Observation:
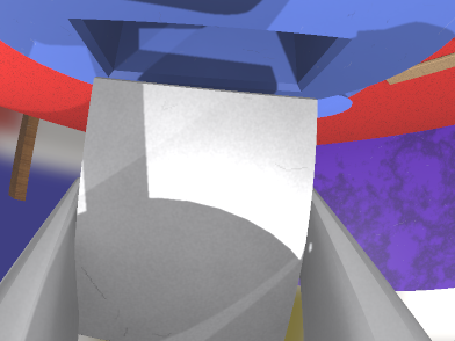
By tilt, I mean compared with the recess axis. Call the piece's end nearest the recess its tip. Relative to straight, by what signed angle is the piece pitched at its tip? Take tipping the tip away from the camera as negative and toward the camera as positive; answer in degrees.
+8°

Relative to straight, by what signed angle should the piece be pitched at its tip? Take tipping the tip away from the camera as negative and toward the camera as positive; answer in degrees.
-8°

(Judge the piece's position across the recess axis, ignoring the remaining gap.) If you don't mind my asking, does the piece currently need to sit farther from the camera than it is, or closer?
closer
